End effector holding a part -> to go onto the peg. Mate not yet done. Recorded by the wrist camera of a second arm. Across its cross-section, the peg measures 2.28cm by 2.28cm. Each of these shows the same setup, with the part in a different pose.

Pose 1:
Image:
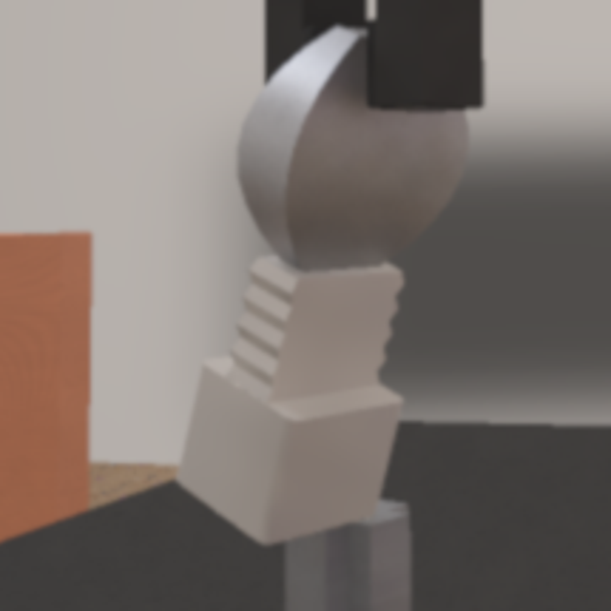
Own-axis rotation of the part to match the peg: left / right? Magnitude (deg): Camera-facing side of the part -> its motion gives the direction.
Right, 1.7°
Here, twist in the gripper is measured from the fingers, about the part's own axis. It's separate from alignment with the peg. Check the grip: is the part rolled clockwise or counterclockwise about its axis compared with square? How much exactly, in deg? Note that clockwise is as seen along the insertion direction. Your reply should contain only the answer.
0.0°
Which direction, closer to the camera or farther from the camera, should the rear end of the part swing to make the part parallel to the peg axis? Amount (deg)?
Farther, 14.7°
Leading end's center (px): [276, 497]

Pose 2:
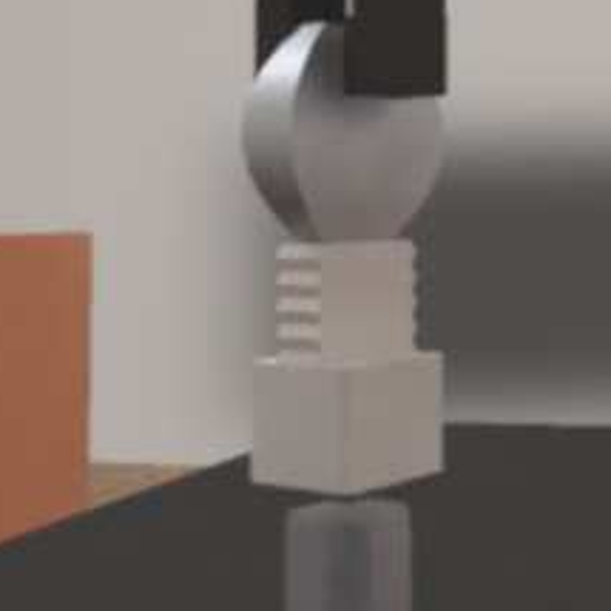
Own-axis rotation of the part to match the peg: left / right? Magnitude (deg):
0.0°
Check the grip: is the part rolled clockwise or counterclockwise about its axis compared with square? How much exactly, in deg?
0.0°
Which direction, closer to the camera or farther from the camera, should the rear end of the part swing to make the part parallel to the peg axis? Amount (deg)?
0.0°
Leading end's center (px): [348, 476]

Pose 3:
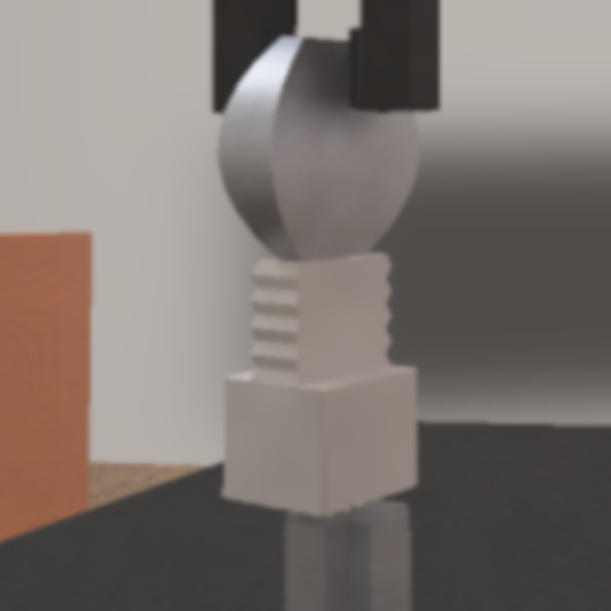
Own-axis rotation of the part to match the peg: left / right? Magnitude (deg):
Left, 3.6°
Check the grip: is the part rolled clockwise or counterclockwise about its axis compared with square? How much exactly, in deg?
Clockwise, 17.9°
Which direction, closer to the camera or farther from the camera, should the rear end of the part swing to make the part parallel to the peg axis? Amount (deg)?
Farther, 2.9°
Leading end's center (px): [321, 491]

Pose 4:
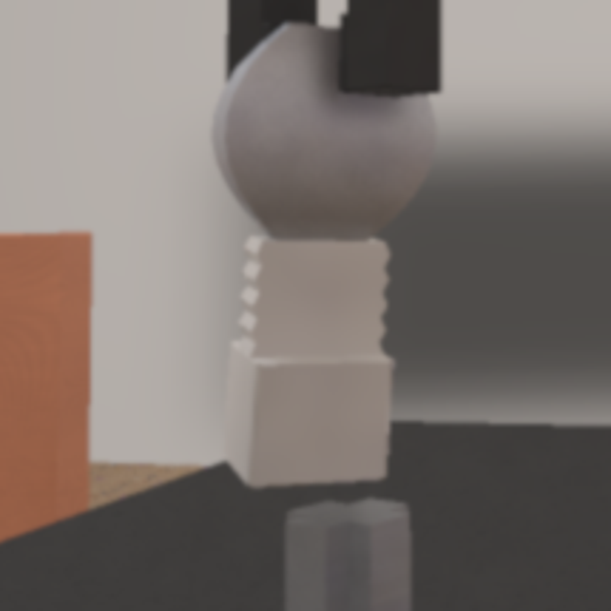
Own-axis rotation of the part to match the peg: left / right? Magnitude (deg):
Right, 29.0°
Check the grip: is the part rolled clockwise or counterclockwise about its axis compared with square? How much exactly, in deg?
Clockwise, 28.9°
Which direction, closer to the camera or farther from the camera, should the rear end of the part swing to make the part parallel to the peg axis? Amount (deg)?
Farther, 3.6°
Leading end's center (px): [302, 466]

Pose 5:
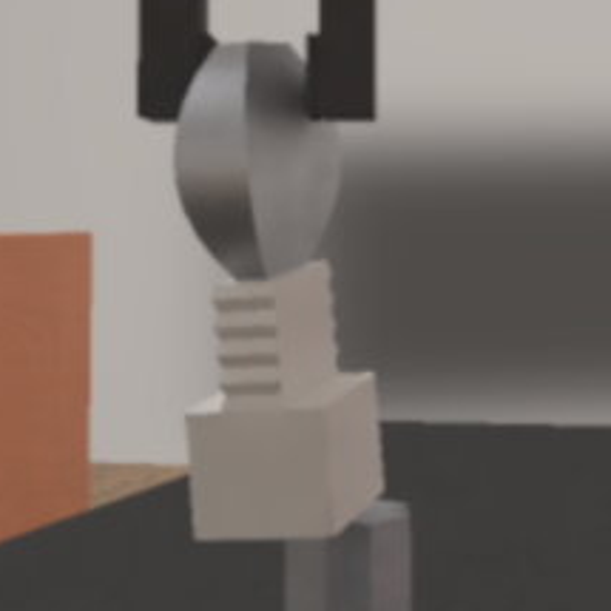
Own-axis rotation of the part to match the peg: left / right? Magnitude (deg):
Left, 24.0°
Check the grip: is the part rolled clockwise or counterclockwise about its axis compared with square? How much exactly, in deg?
Clockwise, 19.9°
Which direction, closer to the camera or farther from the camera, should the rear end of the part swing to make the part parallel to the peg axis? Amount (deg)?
Farther, 4.5°
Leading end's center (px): [293, 514]
